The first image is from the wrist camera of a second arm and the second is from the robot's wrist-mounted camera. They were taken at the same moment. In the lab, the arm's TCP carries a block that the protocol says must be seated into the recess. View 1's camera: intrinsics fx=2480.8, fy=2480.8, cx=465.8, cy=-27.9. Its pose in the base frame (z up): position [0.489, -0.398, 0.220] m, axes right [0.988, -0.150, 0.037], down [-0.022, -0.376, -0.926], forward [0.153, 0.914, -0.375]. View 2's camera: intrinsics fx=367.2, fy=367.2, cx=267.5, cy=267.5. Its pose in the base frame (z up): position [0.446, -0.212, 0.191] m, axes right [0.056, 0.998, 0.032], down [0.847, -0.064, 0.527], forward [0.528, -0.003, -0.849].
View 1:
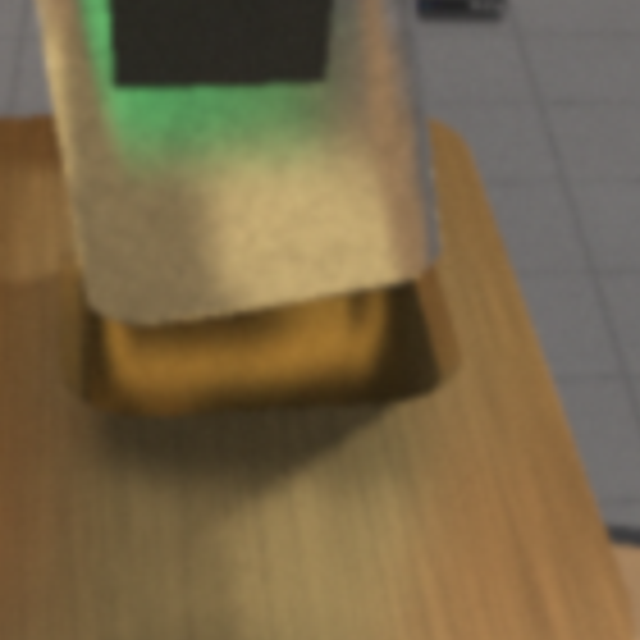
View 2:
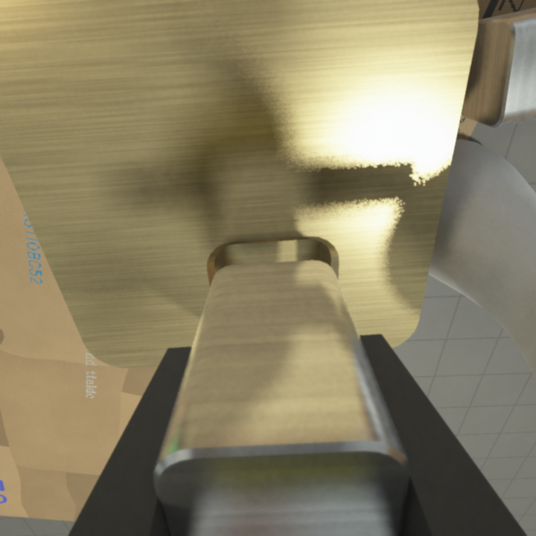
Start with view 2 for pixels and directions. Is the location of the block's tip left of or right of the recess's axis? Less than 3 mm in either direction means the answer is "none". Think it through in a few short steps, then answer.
Tip at (275, 315), recess at (274, 294)
Gap along the axis ≈ 8.3 mm
Pushed straight in, it lands at (274, 295)
Its miss has a component of 0.5 px left
Scale that way ≈ 3.8 px/mm
Offset = 0.5 / 3.8 = 0.1 mm
Answer: none
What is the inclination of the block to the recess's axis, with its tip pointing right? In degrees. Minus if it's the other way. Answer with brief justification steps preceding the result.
Tip at (275, 315)
30 mm back along its center line: (279, 409)
If it were straight, that would be at (284, 424)
The difference has a component of 3.7 px left
At about 5.79 px/mm, that's 3.7 / 5.79 = 0.6 mm
Its tail end leans asin(0.6 / 30) = 1° that way, so its tip points right
Answer: 1
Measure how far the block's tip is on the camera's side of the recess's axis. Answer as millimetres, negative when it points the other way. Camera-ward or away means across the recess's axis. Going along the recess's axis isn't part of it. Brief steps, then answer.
View 2: tip at (275, 315), recess at (274, 294)
View 1: tip at (257, 221), recess at (254, 306)
Let g be the gap along the axis, d the offset away from view 2's camera, and s the offset to the right in view 2
s ≈ -0.1 mm
In view 2 it looks 5.0 mm out along the axis: 0.59 g + 0.81 d = 5.0
In view 1 it looks 7.1 mm out along the axis: 0.87 g + 0.05 d + 0.49 s = 7.1
Solving: g = 8.2 mm, d = 0.2 mm
Answer: -0.2
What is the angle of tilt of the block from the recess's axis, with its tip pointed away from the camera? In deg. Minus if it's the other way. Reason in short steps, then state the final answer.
Tip at (275, 315)
30 mm back along its center line: (279, 409)
If it were straight, that would be at (284, 424)
The difference has a component of 14.1 px toward the camera
At about 3.67 px/mm, that's 14.1 / 3.67 = 3.8 mm
Its tail end leans asin(3.8 / 30) = 7° that way, so its tip points away from the camera
Answer: 7
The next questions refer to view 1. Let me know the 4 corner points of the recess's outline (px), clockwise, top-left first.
(77, 232), (403, 218), (451, 389), (81, 408)
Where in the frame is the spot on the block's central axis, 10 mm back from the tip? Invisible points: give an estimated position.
(242, 117)
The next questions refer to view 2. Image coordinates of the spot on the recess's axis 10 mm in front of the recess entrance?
(276, 319)
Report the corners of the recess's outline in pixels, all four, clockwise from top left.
(210, 249), (333, 240), (329, 333), (225, 340)
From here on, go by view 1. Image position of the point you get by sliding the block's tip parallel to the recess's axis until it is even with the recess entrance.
(256, 307)
